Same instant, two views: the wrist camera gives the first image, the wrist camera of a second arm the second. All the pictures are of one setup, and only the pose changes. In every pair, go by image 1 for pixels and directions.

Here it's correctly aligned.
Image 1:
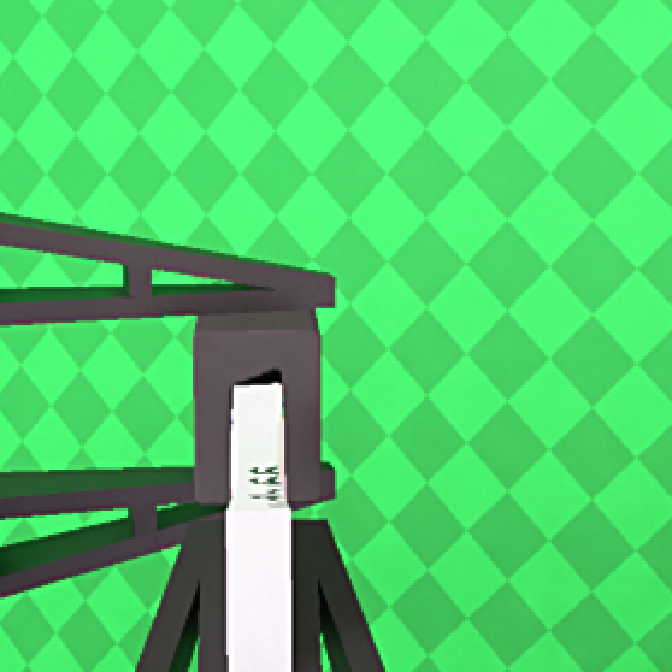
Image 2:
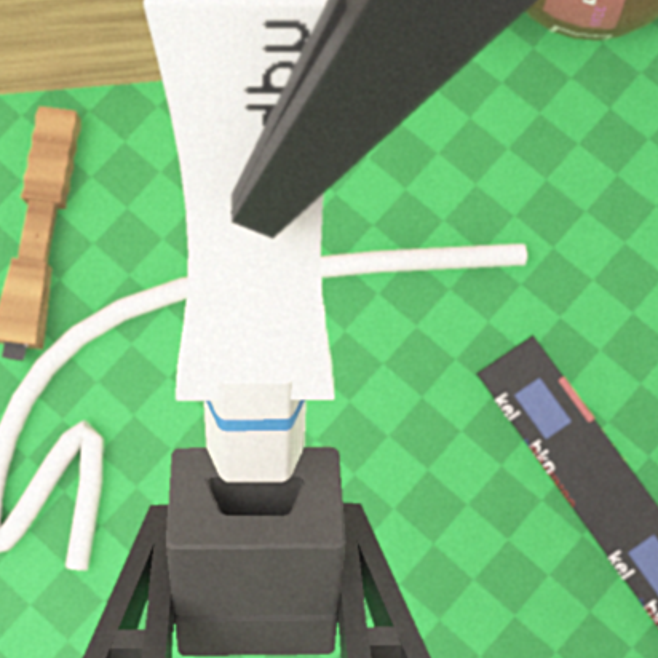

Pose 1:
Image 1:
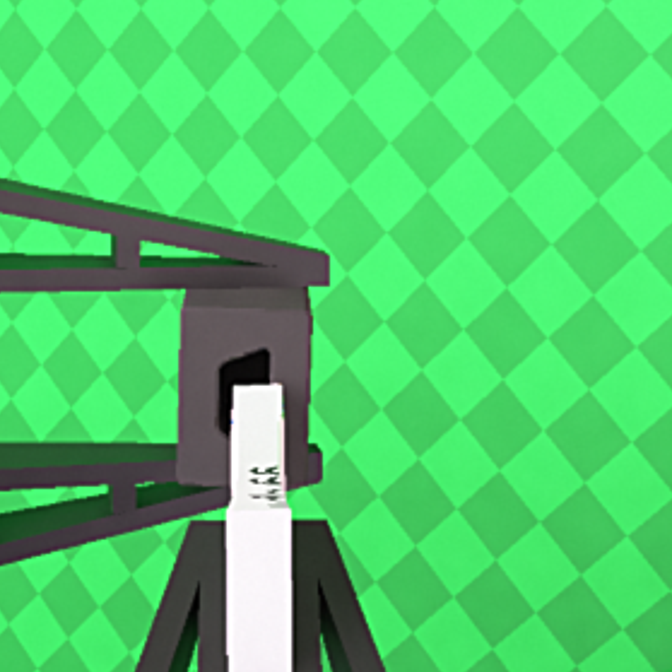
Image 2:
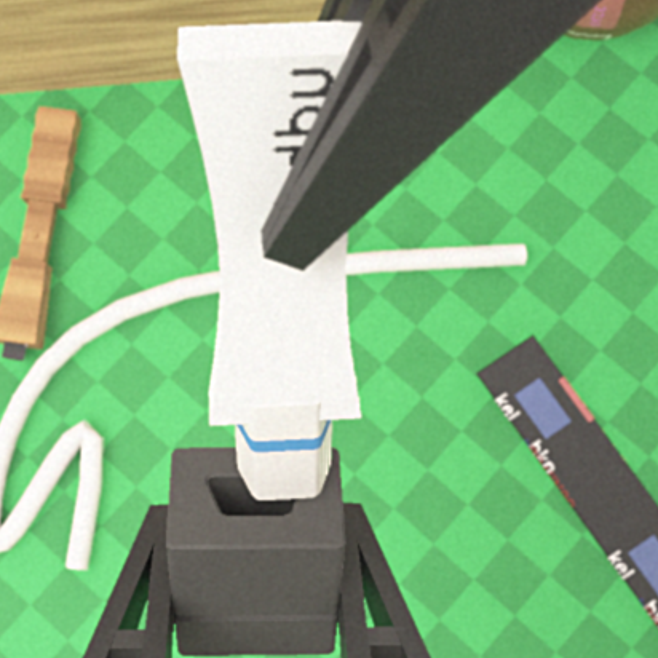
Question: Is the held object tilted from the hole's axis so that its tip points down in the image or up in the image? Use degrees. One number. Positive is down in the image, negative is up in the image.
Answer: 1

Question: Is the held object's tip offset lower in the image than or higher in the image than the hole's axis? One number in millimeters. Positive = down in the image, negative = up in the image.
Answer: 4

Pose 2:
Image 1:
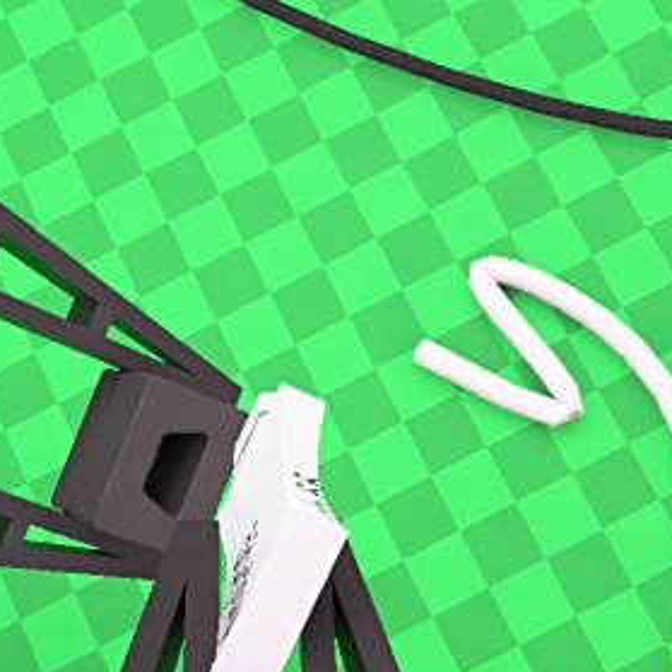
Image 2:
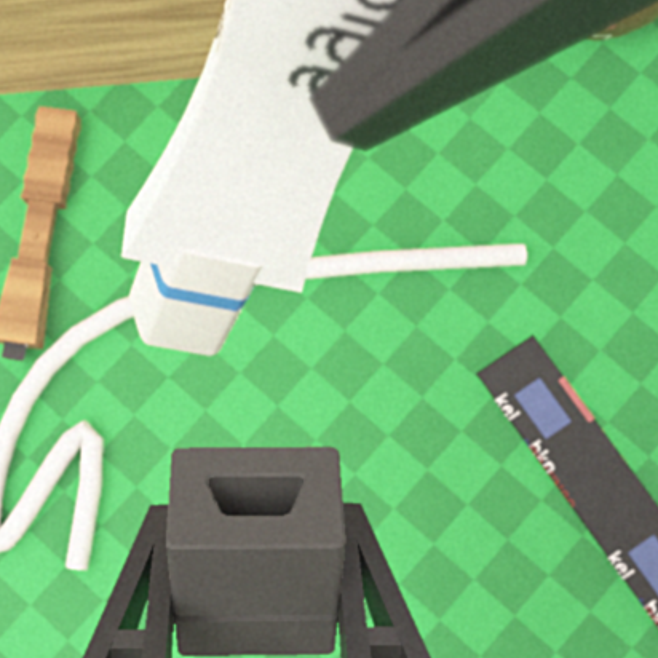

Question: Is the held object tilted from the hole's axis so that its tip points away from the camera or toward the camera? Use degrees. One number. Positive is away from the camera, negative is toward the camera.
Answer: 16

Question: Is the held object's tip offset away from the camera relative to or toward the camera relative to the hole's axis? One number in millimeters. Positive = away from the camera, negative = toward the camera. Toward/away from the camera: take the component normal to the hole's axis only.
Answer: 1

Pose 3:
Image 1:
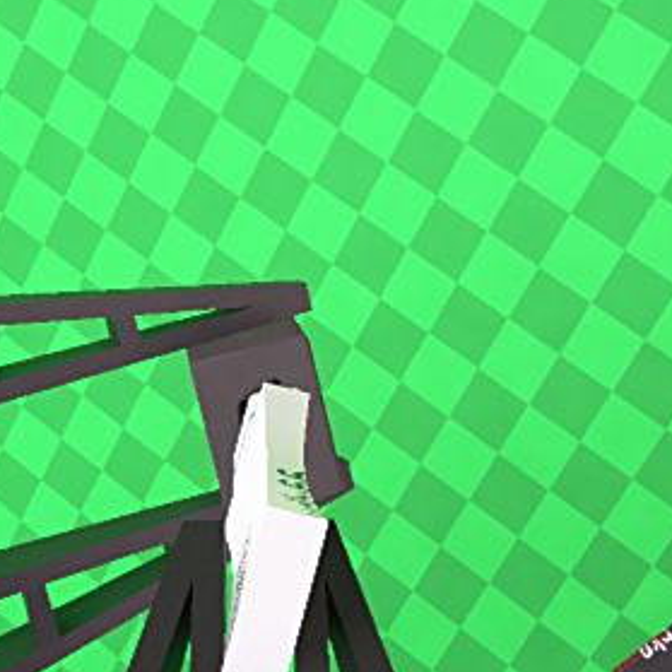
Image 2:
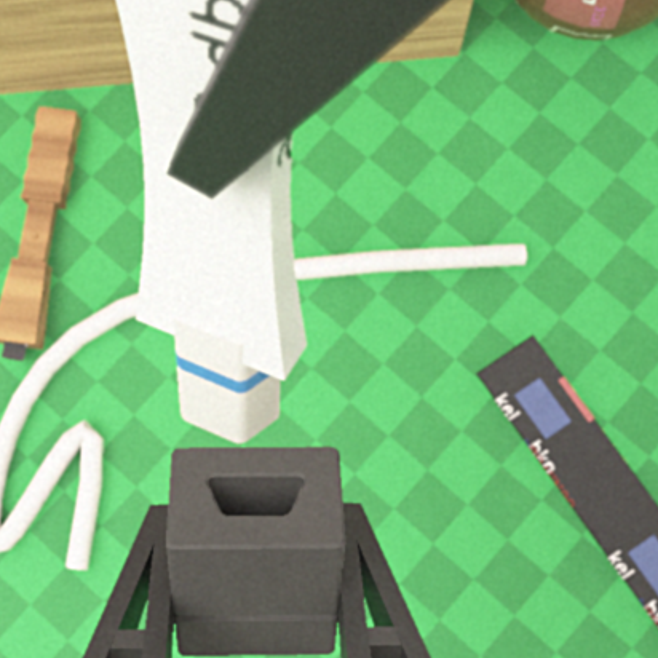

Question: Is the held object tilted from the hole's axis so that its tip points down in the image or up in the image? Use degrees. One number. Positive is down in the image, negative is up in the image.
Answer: -2

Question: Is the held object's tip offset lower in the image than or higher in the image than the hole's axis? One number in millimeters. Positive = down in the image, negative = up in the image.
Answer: -3

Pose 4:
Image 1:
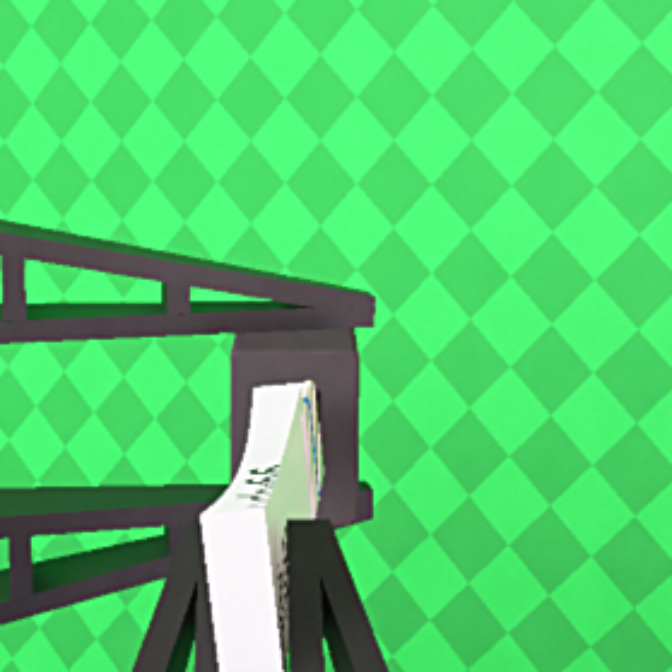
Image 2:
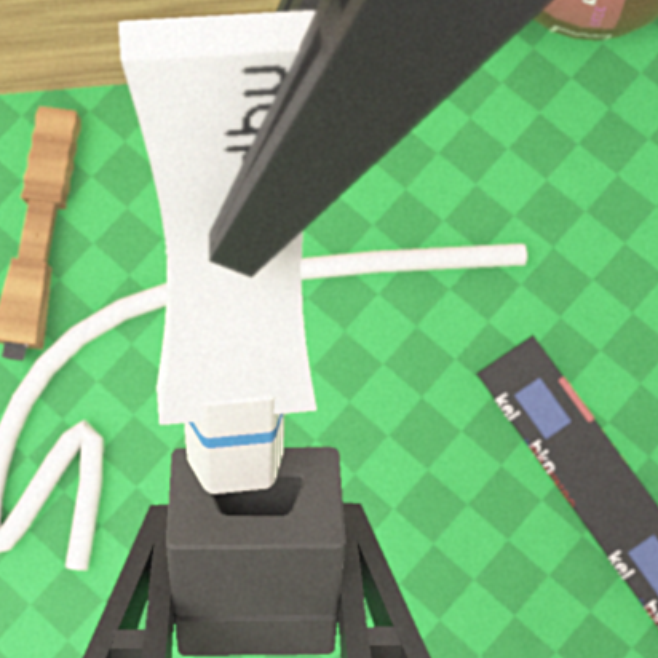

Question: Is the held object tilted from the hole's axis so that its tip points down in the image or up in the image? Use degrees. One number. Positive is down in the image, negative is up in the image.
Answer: 0

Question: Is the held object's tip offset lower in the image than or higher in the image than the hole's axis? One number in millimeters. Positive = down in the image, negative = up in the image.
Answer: -2

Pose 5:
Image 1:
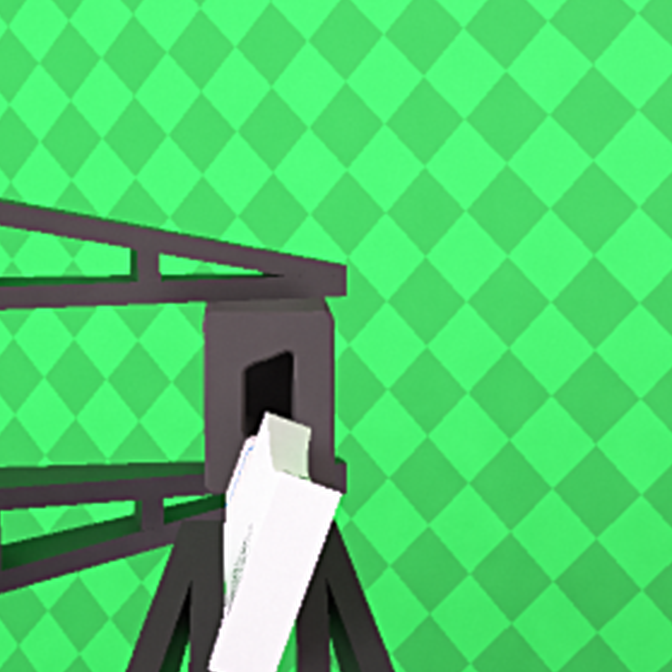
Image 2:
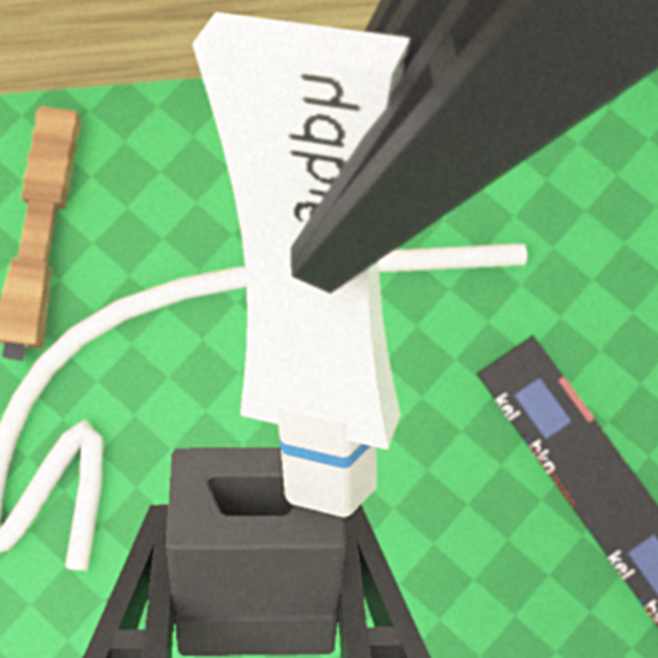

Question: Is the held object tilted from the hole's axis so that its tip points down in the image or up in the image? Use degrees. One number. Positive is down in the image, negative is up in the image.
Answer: 4

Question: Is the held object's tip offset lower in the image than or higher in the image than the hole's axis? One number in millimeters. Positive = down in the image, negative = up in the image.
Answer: 8
